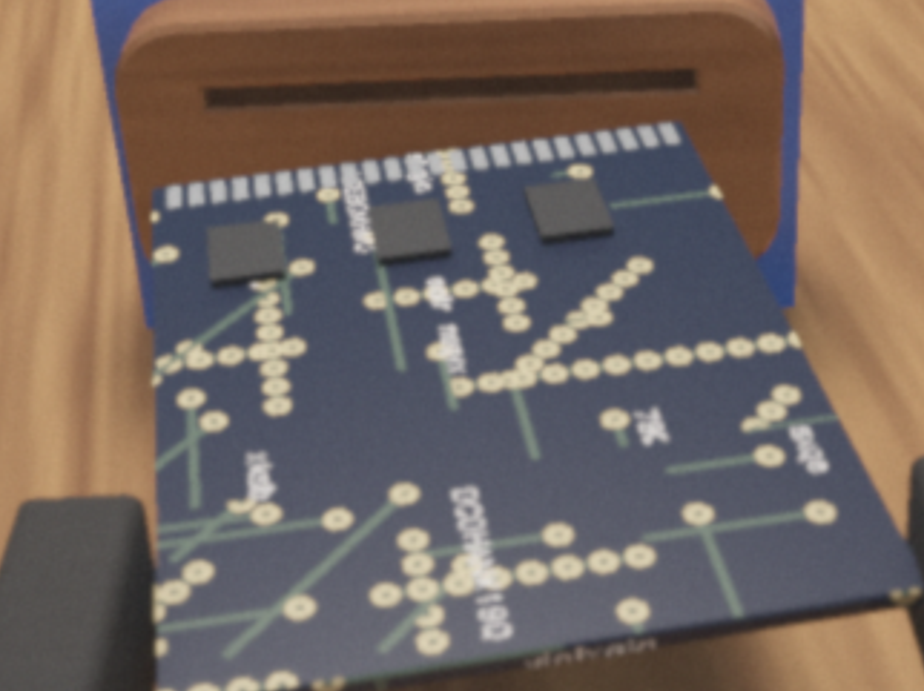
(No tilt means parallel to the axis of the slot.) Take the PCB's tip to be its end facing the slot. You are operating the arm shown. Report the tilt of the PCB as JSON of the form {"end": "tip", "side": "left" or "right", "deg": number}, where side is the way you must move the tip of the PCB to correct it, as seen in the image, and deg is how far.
{"end": "tip", "side": "right", "deg": 10}
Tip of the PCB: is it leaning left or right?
Left.
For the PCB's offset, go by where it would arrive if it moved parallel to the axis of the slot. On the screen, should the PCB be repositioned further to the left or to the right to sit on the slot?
It should be repositioned further to the right.
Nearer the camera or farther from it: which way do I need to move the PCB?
Farther from it.
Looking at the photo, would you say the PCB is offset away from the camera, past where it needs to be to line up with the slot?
No
